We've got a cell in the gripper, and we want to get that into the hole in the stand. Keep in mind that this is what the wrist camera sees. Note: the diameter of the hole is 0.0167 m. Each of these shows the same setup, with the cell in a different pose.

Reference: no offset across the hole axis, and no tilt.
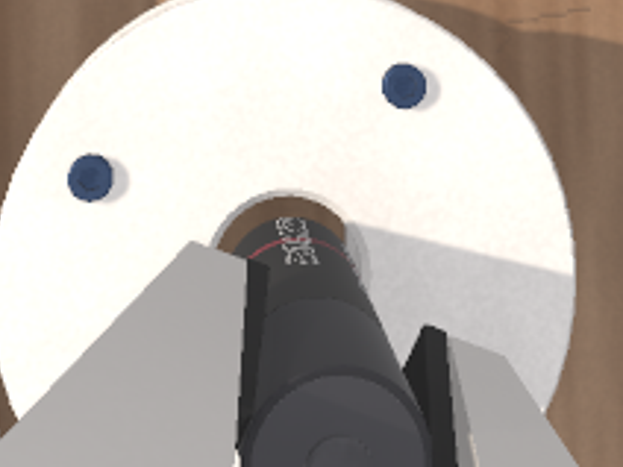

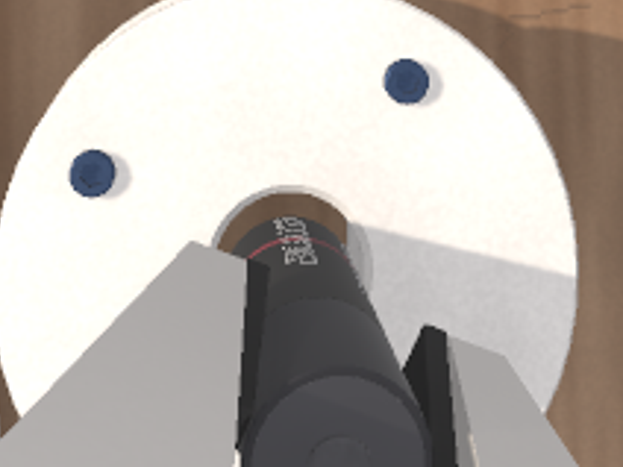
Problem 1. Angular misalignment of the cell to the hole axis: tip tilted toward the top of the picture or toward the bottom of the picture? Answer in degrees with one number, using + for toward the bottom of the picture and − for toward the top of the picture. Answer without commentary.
0

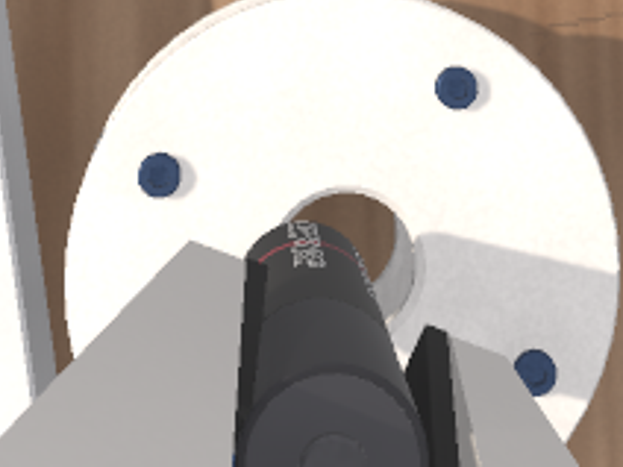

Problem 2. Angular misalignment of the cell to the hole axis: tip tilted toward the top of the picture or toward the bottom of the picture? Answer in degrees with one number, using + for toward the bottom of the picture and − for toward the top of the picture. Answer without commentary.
+1

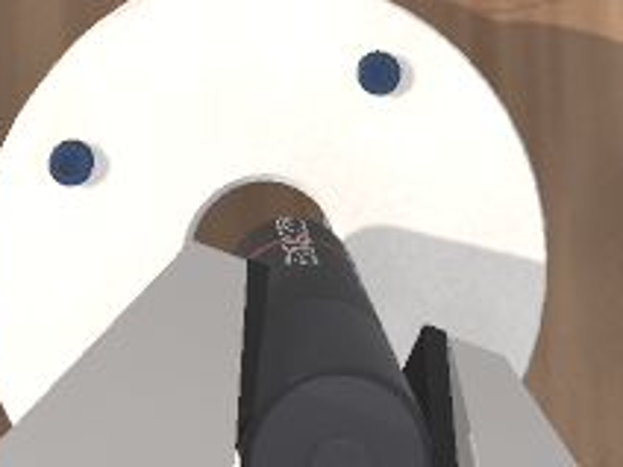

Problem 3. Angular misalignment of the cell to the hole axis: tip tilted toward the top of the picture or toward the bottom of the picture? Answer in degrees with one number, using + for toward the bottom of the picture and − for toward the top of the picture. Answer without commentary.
0

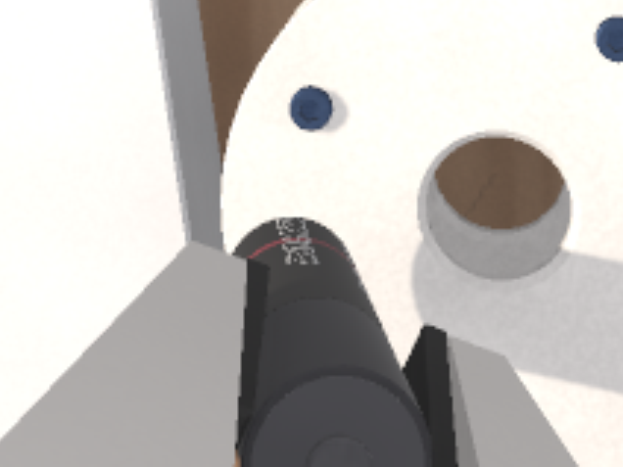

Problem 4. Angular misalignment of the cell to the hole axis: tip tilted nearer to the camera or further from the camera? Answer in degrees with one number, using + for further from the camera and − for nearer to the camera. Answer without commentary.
+9

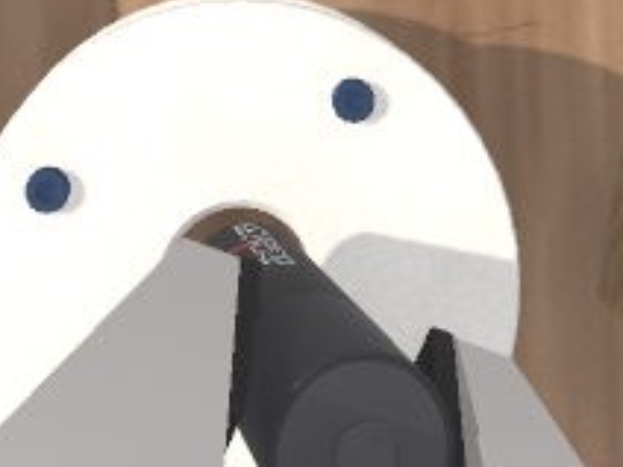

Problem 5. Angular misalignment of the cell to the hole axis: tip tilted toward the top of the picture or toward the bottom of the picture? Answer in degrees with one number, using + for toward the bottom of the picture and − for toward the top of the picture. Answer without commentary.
+2
